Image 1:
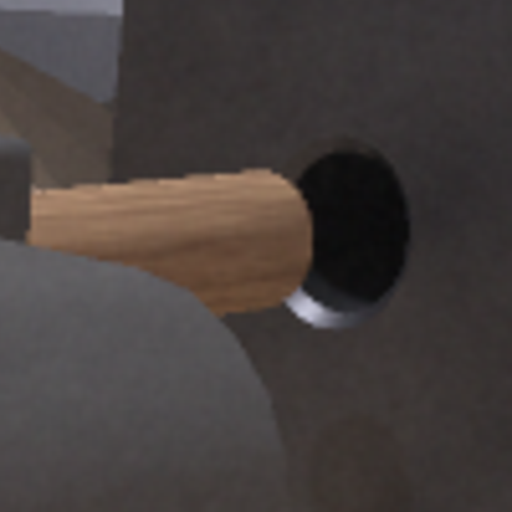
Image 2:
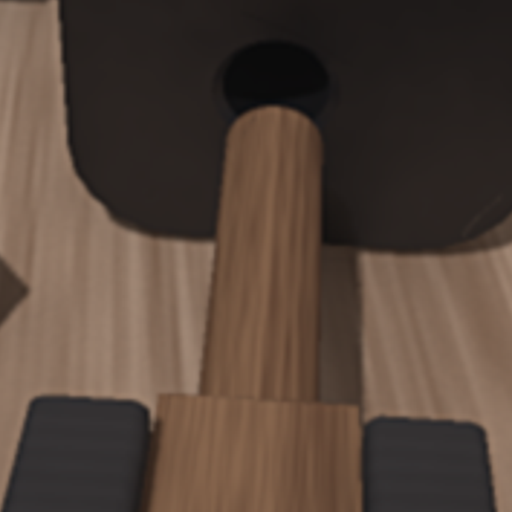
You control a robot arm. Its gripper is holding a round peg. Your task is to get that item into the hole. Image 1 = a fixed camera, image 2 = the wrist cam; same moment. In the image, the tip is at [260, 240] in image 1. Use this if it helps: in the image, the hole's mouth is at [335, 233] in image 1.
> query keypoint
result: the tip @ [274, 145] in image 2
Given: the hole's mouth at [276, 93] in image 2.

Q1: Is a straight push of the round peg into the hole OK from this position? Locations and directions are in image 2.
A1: Yes. It's lined up and straight, so slide it straight in.
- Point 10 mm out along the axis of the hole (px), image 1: [243, 244]
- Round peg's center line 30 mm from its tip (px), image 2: [258, 407]
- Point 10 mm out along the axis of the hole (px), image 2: [272, 157]
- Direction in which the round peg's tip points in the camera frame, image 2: [0.04, -0.56, 0.83]
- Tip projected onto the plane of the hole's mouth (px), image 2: [277, 91]
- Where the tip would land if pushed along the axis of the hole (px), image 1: [338, 231]
